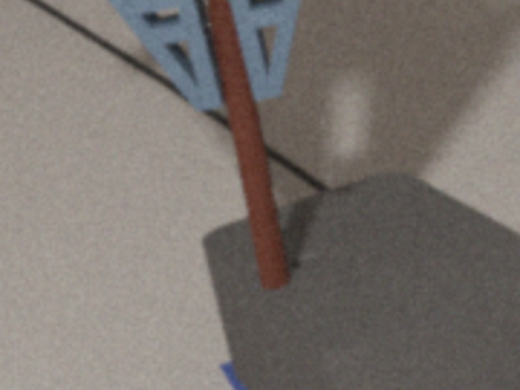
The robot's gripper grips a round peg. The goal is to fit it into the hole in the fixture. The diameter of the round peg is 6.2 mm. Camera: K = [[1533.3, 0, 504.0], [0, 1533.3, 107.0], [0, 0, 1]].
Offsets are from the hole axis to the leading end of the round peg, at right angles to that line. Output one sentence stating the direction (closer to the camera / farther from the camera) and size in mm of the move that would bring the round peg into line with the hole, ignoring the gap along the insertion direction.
Move it 10 mm farther from the camera.

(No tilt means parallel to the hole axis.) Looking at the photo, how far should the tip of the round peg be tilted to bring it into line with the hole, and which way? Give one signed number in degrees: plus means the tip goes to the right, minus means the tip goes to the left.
2.2°

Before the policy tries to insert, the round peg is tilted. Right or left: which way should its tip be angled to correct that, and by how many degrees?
Right, 2.2 degrees

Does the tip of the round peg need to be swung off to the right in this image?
Yes.

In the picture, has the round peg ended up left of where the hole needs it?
Yes
